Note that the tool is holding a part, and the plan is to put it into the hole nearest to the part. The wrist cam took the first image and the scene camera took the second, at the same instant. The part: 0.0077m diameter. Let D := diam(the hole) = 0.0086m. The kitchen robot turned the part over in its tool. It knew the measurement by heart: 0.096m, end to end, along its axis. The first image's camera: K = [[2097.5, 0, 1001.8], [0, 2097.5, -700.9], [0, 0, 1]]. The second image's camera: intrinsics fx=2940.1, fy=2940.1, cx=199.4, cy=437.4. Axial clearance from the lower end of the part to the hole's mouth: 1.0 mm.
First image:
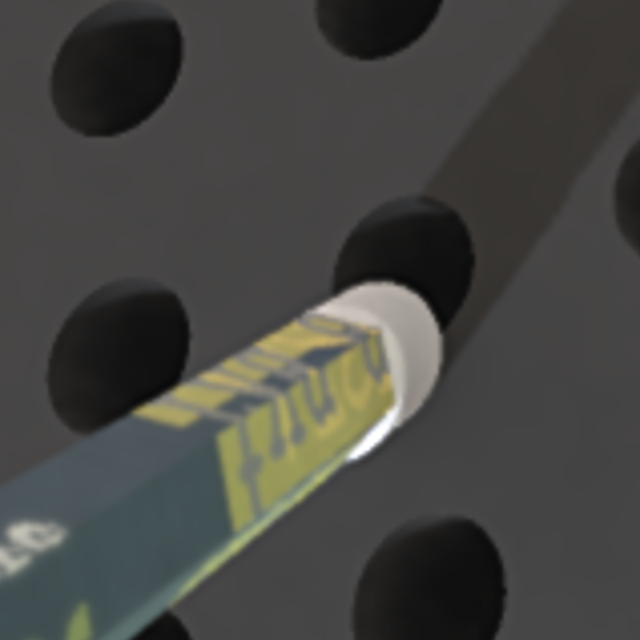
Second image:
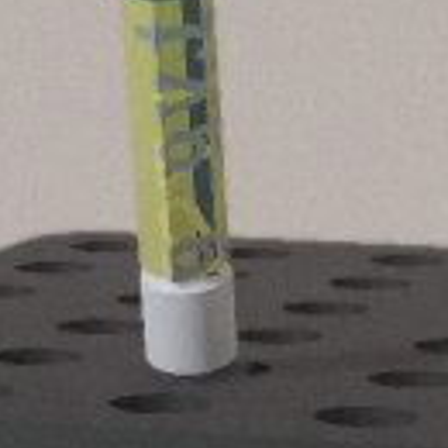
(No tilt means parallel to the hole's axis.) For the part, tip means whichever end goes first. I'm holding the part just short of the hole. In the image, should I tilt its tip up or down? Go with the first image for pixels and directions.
Down

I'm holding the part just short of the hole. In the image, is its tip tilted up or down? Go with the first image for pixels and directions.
Up

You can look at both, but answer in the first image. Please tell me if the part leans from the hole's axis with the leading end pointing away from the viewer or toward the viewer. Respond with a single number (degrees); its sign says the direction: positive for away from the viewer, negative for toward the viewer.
12.3

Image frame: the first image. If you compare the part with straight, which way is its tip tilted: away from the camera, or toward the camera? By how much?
Away from the camera, 12.3 degrees
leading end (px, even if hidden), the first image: [378, 352]
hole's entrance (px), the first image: [403, 272]
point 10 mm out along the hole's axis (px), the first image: [340, 241]
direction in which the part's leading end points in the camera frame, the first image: [0.00, 0.29, 0.96]
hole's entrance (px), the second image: [222, 367]
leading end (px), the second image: [192, 362]
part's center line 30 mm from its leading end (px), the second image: [169, 34]
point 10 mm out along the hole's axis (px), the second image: [223, 253]
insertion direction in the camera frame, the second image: [0.00, 0.98, 0.20]
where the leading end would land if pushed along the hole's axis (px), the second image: [192, 375]
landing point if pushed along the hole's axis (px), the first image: [385, 355]

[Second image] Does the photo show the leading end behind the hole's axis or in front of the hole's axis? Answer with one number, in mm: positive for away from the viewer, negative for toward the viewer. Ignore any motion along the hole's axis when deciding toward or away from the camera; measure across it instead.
-4

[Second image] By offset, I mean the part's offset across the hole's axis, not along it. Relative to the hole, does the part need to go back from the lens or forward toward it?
Back from the lens, 4 mm.
